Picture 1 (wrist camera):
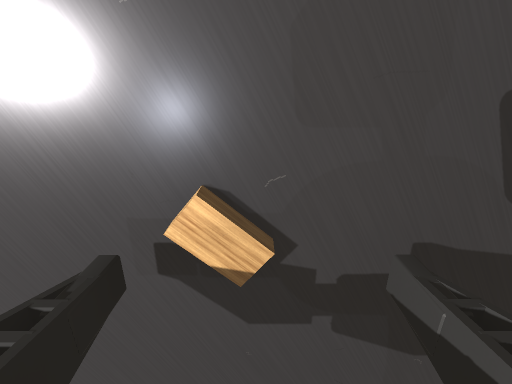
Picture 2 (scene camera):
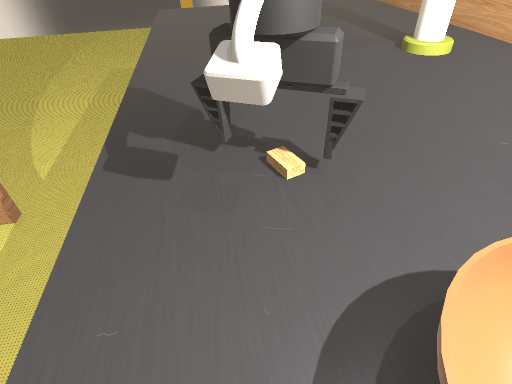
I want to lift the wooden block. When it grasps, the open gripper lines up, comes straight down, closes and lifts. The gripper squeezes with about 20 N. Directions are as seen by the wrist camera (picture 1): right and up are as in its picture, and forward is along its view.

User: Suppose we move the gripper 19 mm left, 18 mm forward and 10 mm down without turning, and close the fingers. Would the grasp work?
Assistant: No.

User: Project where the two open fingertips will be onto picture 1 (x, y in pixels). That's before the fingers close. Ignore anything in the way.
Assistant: (102, 282) and (327, 282)
